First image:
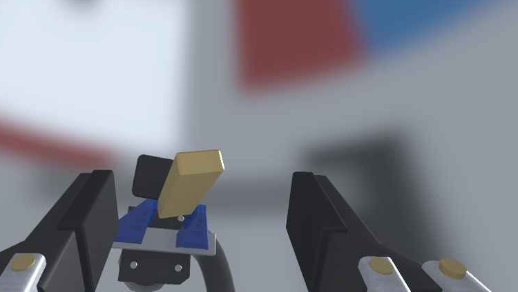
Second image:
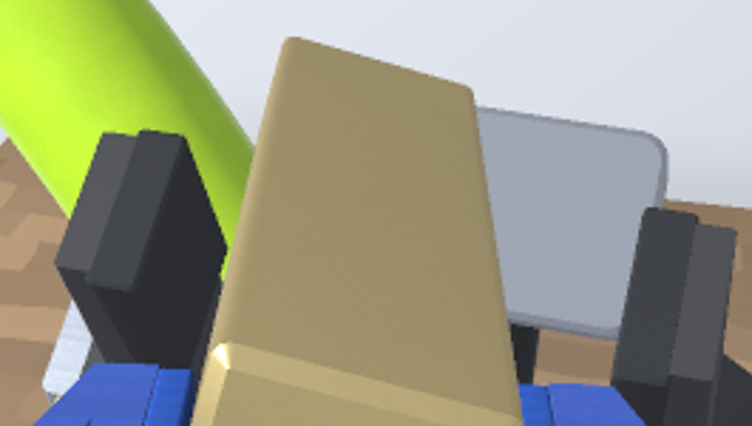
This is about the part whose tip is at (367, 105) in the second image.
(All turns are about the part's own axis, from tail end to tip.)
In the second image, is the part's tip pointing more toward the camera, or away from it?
away
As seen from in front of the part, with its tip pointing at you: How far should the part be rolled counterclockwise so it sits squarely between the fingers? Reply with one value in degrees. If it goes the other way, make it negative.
-13.7
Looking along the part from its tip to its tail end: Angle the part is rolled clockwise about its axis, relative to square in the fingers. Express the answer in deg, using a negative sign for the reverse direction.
-13.7
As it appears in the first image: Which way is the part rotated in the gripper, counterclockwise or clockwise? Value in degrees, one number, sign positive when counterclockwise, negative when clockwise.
13.7
